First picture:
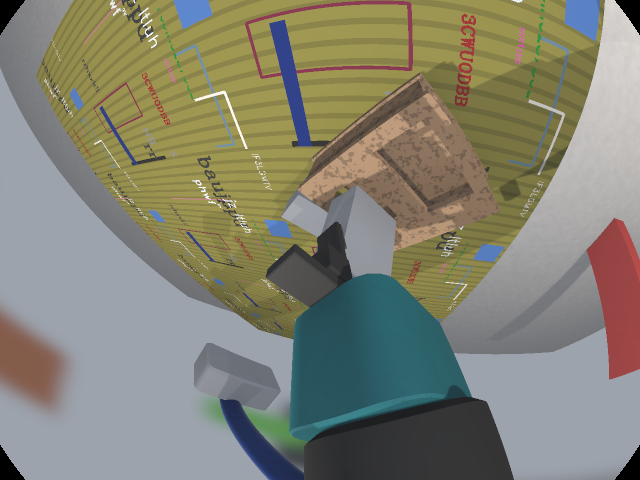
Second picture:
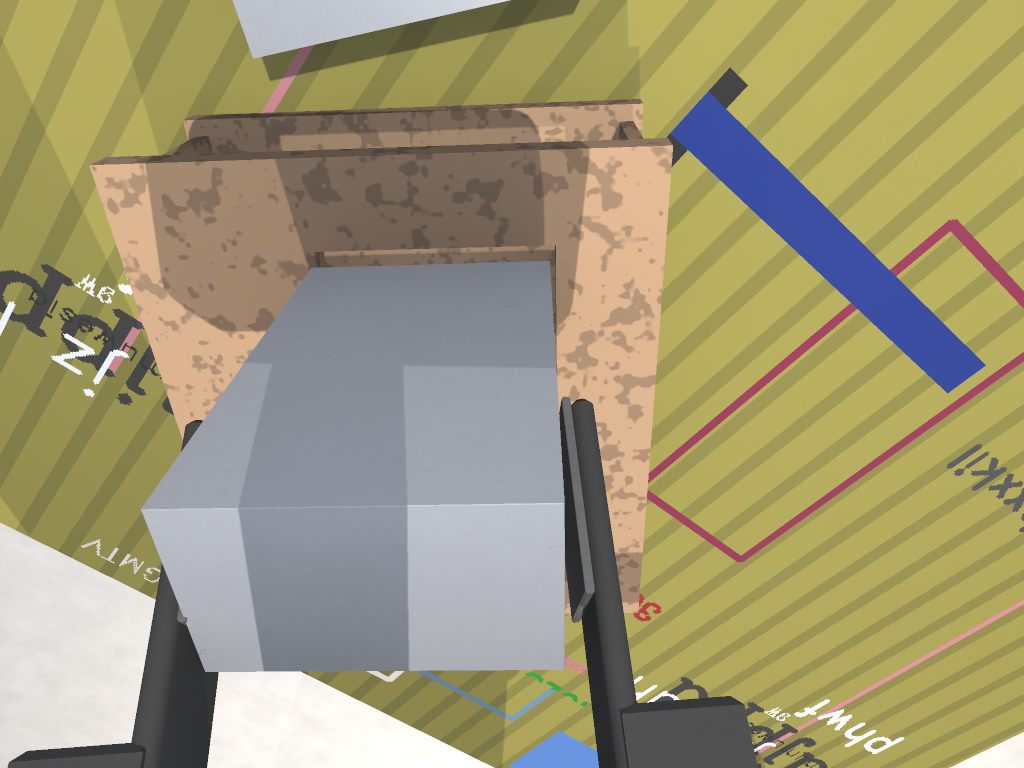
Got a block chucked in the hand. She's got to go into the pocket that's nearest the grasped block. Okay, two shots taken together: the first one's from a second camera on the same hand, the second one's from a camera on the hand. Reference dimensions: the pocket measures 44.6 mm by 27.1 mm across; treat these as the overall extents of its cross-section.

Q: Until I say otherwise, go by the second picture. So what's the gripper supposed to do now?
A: It's lined up and straight, so push it straight in.

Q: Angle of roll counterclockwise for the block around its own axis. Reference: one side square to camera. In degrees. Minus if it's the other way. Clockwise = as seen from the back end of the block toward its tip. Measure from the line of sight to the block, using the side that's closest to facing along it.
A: 18.1
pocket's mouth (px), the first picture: (365, 205)
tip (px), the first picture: (364, 210)
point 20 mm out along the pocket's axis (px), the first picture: (361, 226)
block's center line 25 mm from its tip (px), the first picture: (359, 238)
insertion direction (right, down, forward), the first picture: [0.25, -0.80, 0.55]
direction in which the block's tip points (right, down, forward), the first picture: [0.25, -0.80, 0.54]
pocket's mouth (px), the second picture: (440, 315)
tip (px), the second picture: (436, 327)
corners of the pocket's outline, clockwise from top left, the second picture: (314, 251), (555, 245), (556, 373), (338, 377)
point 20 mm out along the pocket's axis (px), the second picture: (427, 366)
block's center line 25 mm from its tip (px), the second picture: (418, 398)
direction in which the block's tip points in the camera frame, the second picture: [0.02, -0.51, 0.86]
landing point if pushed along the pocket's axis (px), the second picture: (439, 315)
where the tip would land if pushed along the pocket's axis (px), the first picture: (365, 205)

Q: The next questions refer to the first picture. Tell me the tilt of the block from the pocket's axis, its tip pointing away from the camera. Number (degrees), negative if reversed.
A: 0.0
